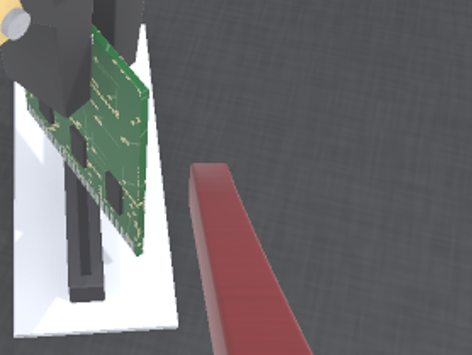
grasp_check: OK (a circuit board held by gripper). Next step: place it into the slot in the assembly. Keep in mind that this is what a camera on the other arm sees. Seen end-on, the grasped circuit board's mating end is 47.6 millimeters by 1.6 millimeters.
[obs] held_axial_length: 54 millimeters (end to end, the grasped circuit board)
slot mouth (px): (81, 181)
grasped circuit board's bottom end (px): (82, 178)
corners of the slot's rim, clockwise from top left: (72, 99), (82, 99), (91, 275), (80, 275)
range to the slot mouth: 20.4 cm
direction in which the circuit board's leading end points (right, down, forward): [0.00, 0.58, 0.82]
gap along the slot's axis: 1.1 mm
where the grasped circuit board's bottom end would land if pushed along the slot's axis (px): (82, 181)

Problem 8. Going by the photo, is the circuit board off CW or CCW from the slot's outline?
It's off 29° CCW.

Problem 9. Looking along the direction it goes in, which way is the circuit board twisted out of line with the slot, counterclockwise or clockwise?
It's twisted 29° counterclockwise out of line.

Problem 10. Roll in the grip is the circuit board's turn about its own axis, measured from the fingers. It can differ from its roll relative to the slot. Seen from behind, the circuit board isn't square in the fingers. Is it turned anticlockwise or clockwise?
clockwise

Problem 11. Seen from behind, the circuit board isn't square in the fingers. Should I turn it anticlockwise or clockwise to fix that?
anticlockwise

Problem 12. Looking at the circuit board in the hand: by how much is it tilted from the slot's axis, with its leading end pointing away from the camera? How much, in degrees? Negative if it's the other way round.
0

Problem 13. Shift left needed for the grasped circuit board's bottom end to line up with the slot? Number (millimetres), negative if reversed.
0.2
